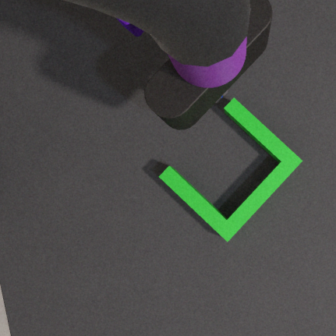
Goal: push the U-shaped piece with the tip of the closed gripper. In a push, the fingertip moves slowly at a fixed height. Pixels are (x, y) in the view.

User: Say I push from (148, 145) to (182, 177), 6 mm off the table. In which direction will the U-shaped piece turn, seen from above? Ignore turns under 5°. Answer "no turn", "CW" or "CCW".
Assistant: CCW
